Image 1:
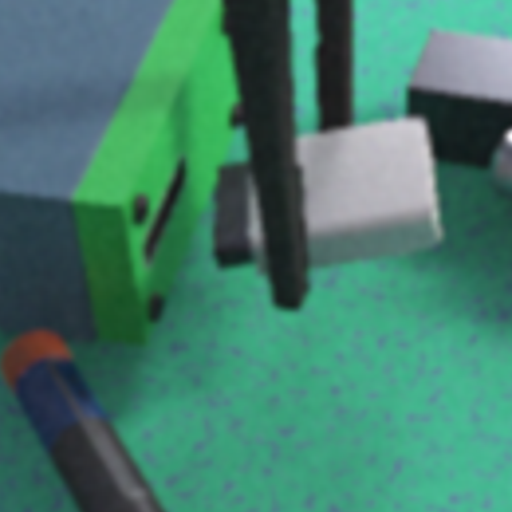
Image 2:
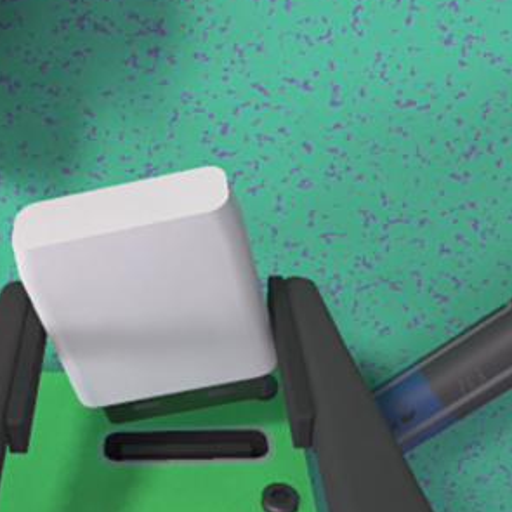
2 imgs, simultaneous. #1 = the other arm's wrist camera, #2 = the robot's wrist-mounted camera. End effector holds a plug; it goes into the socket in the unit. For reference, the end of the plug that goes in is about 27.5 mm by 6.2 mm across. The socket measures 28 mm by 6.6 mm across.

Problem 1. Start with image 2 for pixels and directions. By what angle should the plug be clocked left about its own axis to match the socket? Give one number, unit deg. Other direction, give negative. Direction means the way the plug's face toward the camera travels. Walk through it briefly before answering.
Across its tip, its midline runs from (107, 411) to (269, 381)
Matched to the socket, that would run from (107, 411) to (269, 381)
So it's rolled about 0°
=> 0
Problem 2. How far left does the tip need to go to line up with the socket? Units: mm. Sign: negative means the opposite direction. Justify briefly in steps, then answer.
Tip at (187, 396), socket at (186, 445)
Gap along the axis ≈ 10.8 mm
Pushed straight in, it lands at (187, 445)
Its miss has a component of 1.3 px right
Scale that way ≈ 5.88 px/mm
Offset = 1.3 / 5.88 = 0.2 mm
=> 0.2
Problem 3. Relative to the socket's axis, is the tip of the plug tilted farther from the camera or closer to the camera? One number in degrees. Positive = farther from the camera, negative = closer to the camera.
10
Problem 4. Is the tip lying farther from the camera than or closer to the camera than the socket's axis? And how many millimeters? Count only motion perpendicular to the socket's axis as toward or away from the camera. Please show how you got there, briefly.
Image 2: tip at (187, 396), socket at (186, 445)
Image 1: tip at (218, 216), socket at (165, 209)
Let g be the gap along the axis, d the offset away from image 2's camera, and s the offset to the right in image 2
s ≈ 0.2 mm
In image 2 it looks 7.5 mm out along the axis: 0.7 g + 0.72 d = 7.5
In image 1 it looks 10.3 mm out along the axis: 0.96 g + 0.18 d - 0.22 s = 10.3
Solving: g = 10.8 mm, d = -0.1 mm
=> closer, 0.1 mm
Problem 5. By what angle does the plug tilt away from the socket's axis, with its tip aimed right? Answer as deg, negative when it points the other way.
13
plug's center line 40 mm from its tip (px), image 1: (420, 182)
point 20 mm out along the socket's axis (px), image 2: (186, 352)
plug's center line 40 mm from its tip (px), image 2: (123, 218)
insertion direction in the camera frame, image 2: [0.00, 0.89, 0.45]
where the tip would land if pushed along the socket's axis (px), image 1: (165, 210)
